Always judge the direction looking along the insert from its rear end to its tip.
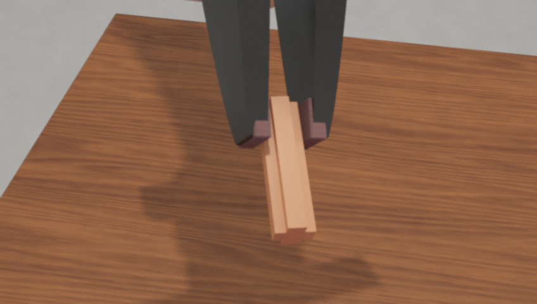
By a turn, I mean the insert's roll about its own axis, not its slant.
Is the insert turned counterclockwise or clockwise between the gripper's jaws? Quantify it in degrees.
clockwise, 10.2°
